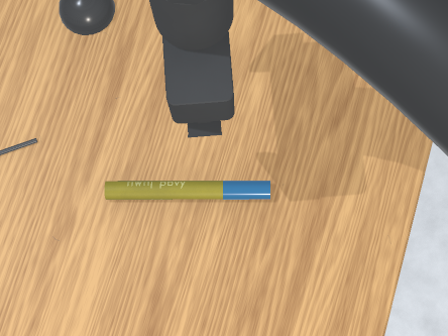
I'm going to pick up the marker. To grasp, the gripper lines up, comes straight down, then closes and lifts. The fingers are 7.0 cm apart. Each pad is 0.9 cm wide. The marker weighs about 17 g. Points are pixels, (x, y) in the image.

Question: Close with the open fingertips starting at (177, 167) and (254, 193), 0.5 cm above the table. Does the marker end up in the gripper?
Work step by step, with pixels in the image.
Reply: Way in: a finger hits the marker at (257, 188).
Answer: No
